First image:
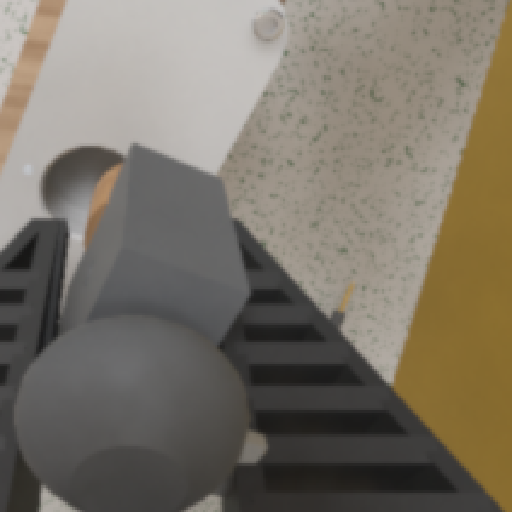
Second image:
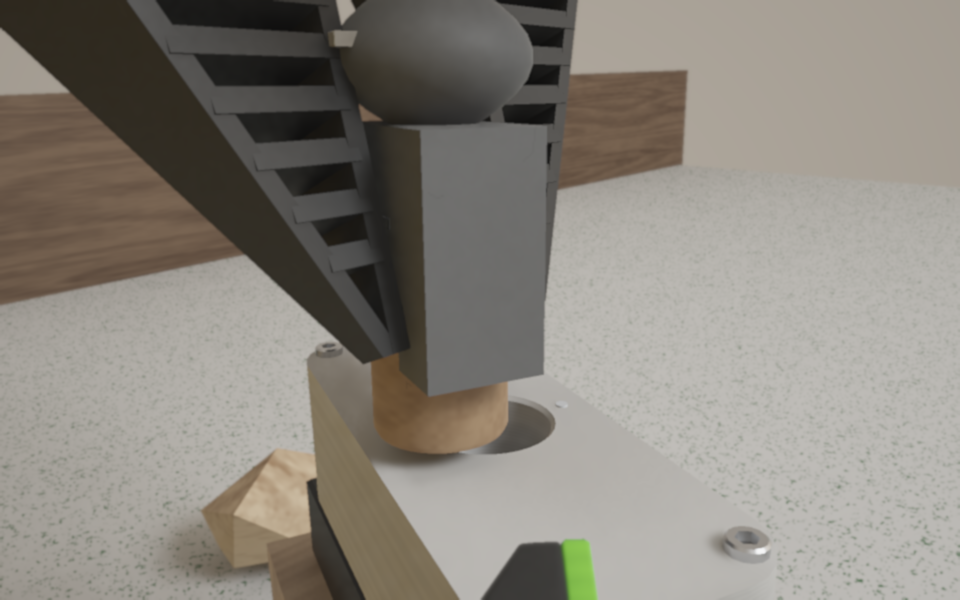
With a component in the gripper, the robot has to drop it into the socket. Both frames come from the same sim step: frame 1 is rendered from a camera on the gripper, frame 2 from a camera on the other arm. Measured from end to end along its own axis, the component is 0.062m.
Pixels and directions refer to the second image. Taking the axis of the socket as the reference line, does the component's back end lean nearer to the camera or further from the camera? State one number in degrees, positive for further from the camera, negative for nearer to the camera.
2

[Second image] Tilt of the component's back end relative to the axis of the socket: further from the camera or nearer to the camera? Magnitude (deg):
Further, 2°

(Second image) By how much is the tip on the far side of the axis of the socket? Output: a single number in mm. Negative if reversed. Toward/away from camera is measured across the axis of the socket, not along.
-7.3

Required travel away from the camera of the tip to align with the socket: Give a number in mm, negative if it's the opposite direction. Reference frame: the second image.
7.3
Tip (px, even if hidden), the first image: x=142, y=204
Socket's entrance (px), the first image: x=92, y=195
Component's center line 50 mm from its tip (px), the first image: x=133, y=395
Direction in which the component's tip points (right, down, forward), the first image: [0.00, -0.45, 0.89]
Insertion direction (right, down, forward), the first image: [-0.03, -0.44, 0.90]
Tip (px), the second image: x=441, y=424
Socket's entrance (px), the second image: x=487, y=421
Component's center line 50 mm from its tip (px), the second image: x=432, y=86
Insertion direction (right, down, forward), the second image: [0.02, 0.96, 0.29]
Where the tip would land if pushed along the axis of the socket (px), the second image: x=442, y=444
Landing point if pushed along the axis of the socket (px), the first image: x=142, y=197
